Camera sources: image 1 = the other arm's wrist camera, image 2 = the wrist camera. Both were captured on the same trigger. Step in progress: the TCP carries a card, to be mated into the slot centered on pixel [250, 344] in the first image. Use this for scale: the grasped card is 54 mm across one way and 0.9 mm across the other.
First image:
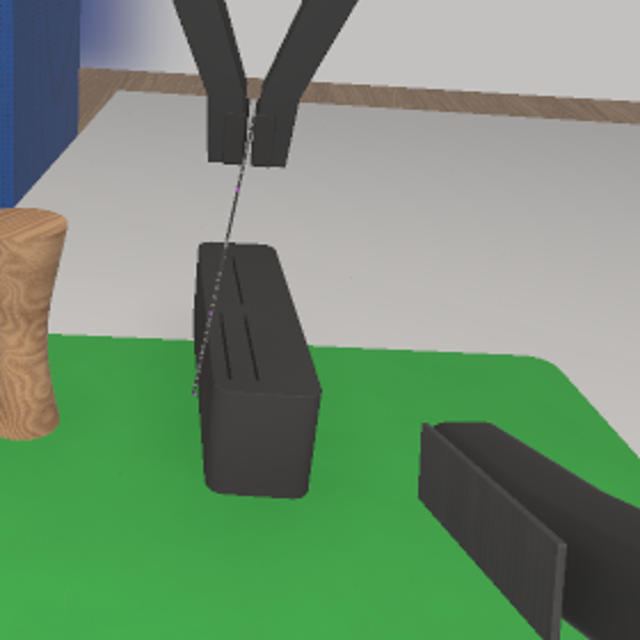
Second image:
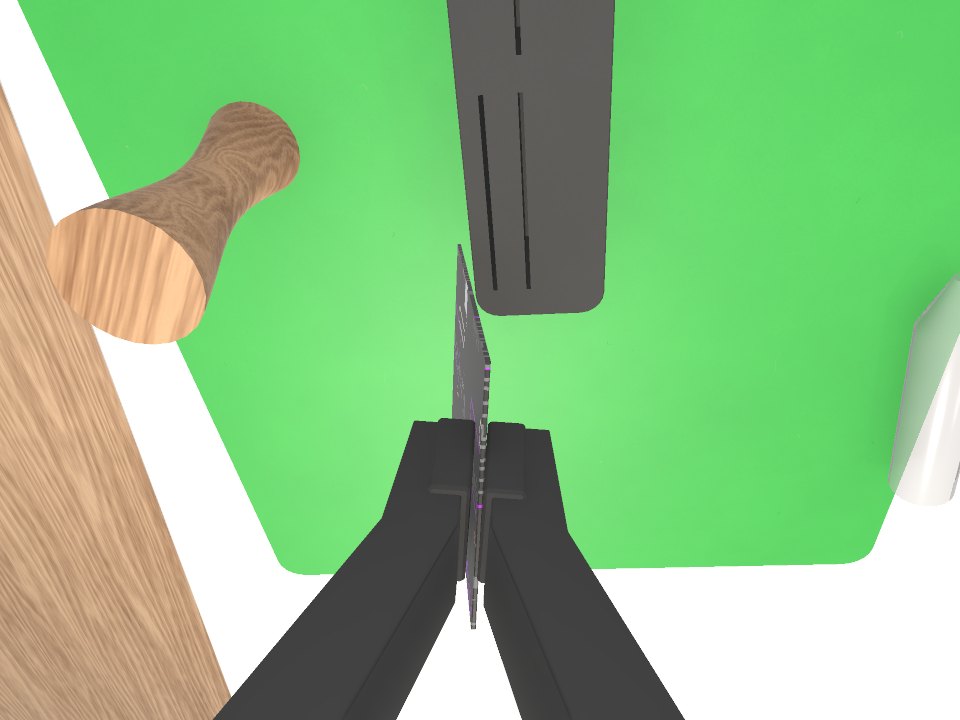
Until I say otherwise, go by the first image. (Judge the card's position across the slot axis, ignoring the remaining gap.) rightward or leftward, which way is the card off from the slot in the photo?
leftward
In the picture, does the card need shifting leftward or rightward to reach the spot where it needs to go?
It needs shifting rightward.
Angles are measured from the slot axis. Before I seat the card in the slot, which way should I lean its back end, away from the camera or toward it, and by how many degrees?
Toward the camera, by 15 degrees.
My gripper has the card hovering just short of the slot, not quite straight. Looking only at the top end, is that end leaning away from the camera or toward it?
Away from the camera.
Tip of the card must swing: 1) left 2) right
2
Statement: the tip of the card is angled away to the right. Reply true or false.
false
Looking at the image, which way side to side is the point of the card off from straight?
Left
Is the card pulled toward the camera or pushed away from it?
pulled
